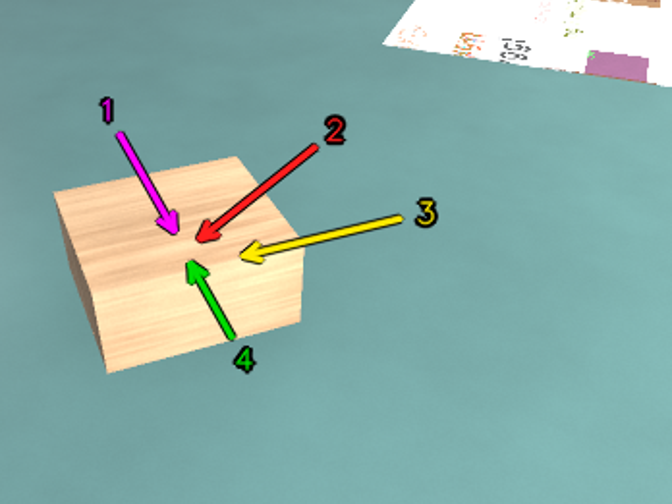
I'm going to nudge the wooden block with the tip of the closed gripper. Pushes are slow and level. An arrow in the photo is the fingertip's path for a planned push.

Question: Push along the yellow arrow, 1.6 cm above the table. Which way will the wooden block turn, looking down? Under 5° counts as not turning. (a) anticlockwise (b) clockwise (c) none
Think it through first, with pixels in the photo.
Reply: The push goes from (399, 218) to (243, 255).
In the photo, it goes mostly left.
The center of mass is at (176, 257). Projected to the push's height, it's at (175, 251).
The push's line passes below the center of mass.
Pushing left, below the center of mass, turns it clockwise.
Answer: b
